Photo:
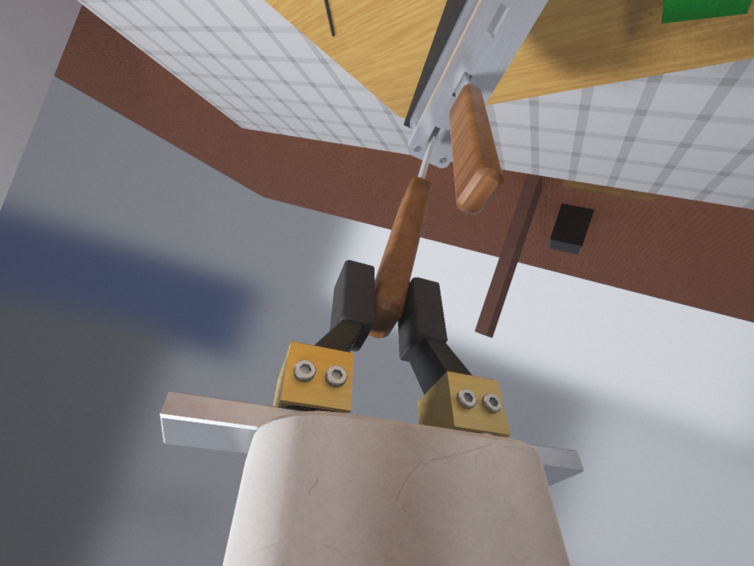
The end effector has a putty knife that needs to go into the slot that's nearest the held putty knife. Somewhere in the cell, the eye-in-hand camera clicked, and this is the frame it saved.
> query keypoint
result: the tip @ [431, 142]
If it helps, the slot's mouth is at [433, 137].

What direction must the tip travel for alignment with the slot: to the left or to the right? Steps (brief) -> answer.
Tip at [431, 142], slot at [433, 137]
Gap along the axis ≈ 6.7 mm
Pushed straight in, it lands at [431, 137]
Its miss has a component of 2.4 px to the left
Scale that way ≈ 1.61 px/mm
Offset = 2.4 / 1.61 = 1.5 mm
Answer: Right

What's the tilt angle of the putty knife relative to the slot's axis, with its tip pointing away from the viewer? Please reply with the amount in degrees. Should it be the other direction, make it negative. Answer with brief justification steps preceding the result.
Tip at [431, 142]
50 mm back along its center line: [420, 180]
If it were straight, that would be at [431, 185]
The difference has a component of 4.9 px toward the viewer
At about 1.7 px/mm, that's 4.9 / 1.7 = 2.9 mm
Its tail end leans asin(2.9 / 50) = 3° that way, so its tip points away from the viewer
Answer: 3

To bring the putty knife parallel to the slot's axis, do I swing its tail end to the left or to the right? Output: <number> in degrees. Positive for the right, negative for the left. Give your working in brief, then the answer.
Tip at [431, 142]
50 mm back along its center line: [420, 180]
If it were straight, that would be at [431, 185]
The difference has a component of 11.1 px to the left
At about 1.93 px/mm, that's 11.1 / 1.93 = 5.8 mm
Its tail end leans asin(5.8 / 50) = 7° that way, so its tip points to the right
Answer: 7

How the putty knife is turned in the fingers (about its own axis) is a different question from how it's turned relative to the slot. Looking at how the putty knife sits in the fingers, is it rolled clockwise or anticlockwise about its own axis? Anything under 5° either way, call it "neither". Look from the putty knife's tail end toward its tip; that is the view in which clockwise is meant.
neither
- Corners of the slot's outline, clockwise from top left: [435, 126], [442, 129], [432, 149], [424, 145]
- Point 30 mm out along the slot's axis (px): [433, 161]
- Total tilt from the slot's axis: 7°
